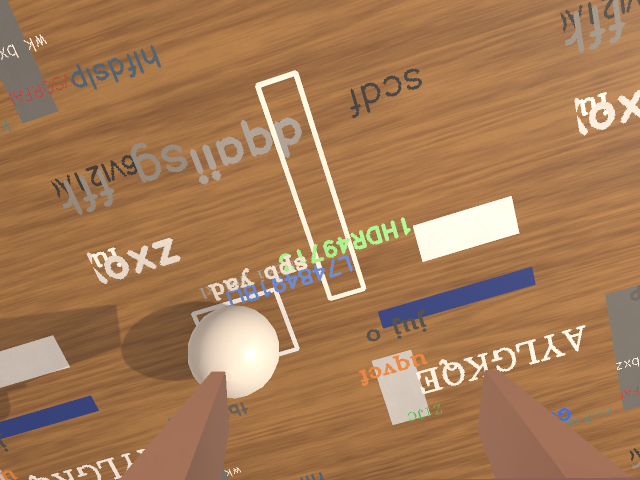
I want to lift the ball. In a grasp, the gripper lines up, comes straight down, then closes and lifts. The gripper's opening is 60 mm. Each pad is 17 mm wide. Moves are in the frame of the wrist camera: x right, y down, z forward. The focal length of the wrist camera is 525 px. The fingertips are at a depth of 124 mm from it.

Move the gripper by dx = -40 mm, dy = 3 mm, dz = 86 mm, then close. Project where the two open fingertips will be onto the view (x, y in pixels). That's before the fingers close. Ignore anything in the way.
(164, 342) and (314, 341)

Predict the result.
It's held firmly, and lifts cleanly.

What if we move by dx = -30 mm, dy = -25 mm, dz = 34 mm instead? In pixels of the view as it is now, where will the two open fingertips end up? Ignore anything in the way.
(146, 282) and (345, 282)

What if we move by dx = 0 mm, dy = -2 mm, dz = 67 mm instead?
(259, 340) and (424, 339)

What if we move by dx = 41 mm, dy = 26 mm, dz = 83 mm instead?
(367, 402) and (519, 401)

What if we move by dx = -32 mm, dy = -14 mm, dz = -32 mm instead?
(12, 377) and (356, 375)

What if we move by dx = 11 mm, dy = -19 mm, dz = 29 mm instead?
(283, 304) and (488, 303)

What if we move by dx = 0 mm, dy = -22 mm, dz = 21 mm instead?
(241, 298) and (457, 297)
